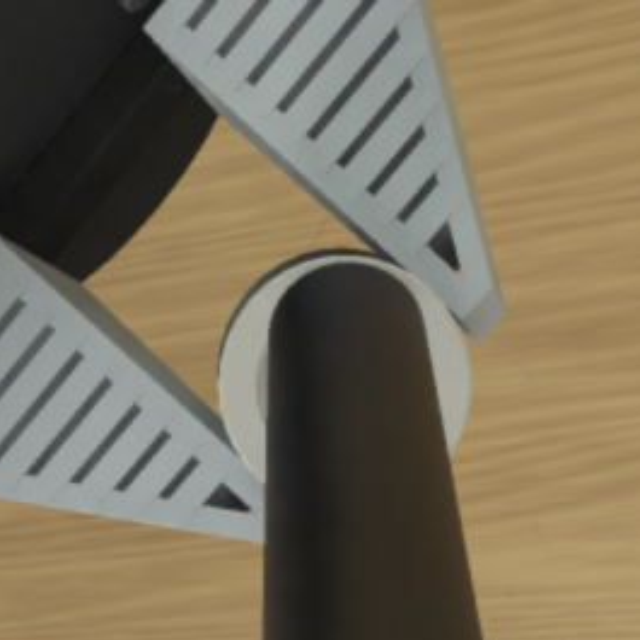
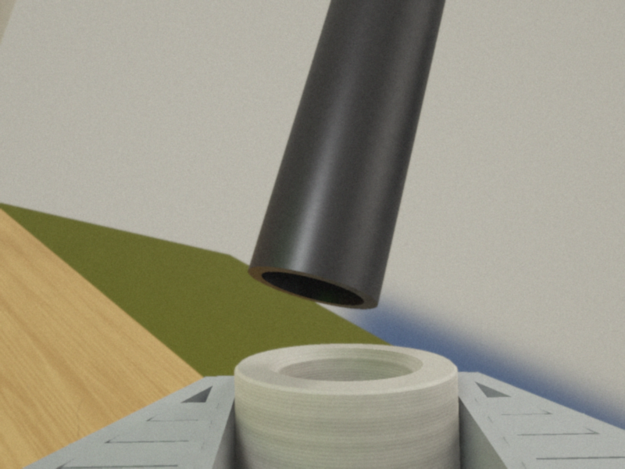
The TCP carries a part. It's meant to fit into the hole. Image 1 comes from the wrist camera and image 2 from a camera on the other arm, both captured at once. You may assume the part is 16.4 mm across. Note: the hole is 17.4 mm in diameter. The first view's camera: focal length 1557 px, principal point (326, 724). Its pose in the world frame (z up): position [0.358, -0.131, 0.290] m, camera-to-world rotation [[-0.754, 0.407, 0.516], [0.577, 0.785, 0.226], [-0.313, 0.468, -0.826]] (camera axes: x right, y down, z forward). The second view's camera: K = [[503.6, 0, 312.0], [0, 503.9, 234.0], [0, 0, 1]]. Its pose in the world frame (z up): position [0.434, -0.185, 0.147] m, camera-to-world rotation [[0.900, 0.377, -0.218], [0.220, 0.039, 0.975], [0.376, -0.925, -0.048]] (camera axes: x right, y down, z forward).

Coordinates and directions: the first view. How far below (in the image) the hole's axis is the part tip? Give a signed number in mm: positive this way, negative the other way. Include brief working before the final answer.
Tip at (346, 339), hole at (345, 387)
Gap along the axis ≈ 9.7 mm
Pushed straight in, it lands at (344, 336)
Its miss has a component of 51.4 px up in the image
Scale that way ≈ 9.32 px/mm
Offset = 51.4 / 9.32 = 5.5 mm
Answer: -5.5
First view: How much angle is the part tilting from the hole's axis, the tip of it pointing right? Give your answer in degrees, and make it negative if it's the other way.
-1
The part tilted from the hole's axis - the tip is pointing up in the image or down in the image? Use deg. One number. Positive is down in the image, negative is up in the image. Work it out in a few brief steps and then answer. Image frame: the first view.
Tip at (346, 339)
50 mm back along its center line: (368, 597)
If it were straight, that would be at (365, 358)
The difference has a component of 244.4 px down in the image
At about 13.35 px/mm, that's 244.4 / 13.35 = 18.3 mm
Its tail end leans asin(18.3 / 50) = 21° that way, so its tip points up in the image
Answer: -21
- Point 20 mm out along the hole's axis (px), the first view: (350, 399)
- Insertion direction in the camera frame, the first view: [-0.01, -0.27, 0.96]
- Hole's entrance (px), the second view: (344, 362)
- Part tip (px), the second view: (312, 289)
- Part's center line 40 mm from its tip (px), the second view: (381, 27)
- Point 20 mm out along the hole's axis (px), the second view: (341, 207)
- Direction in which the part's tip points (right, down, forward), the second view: [-0.25, 0.92, -0.29]
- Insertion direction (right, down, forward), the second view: [0.01, 1.00, -0.04]
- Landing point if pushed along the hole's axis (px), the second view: (313, 369)
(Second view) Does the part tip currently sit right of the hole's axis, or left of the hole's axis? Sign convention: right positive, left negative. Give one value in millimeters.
-3.9
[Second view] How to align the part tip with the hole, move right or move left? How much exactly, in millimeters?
Right, 3.9 mm
